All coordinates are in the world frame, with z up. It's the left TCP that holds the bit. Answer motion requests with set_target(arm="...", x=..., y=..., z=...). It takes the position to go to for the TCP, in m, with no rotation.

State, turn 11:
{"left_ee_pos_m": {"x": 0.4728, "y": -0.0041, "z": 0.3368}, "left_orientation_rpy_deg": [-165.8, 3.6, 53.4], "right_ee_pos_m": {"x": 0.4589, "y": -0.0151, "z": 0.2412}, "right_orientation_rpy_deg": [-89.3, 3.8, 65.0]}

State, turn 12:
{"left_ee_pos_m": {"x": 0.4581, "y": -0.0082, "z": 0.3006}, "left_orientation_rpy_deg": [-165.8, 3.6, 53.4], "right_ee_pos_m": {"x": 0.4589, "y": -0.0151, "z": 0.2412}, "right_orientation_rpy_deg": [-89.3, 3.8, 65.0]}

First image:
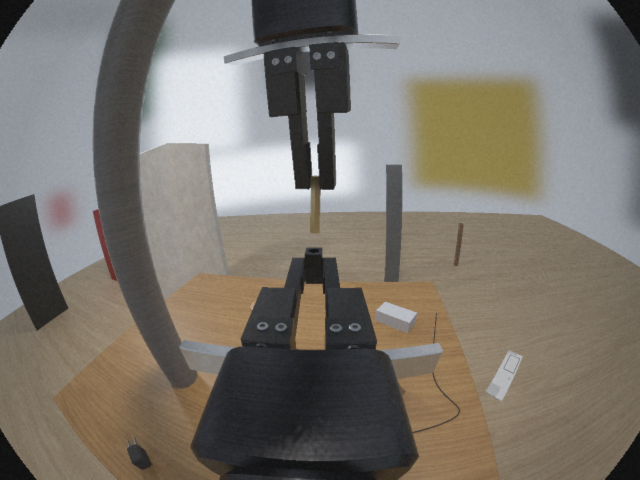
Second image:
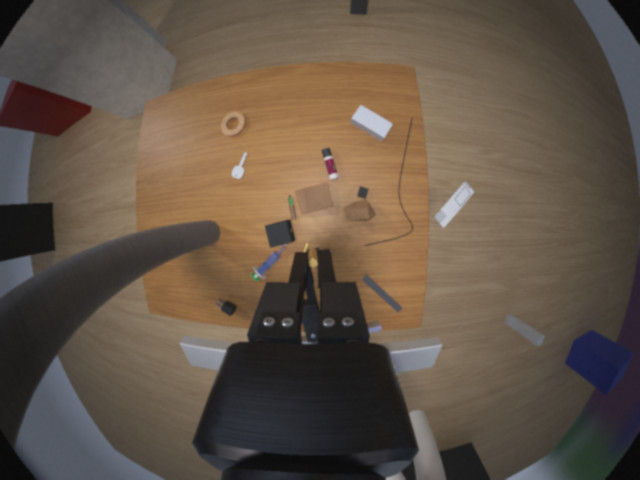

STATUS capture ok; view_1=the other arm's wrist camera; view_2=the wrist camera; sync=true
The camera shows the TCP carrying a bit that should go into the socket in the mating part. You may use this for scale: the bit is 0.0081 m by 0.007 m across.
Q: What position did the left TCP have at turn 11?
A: {"x": 0.4728, "y": -0.0041, "z": 0.3368}
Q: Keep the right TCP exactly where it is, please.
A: set_target(arm="right", x=0.4589, y=-0.0151, z=0.2412)
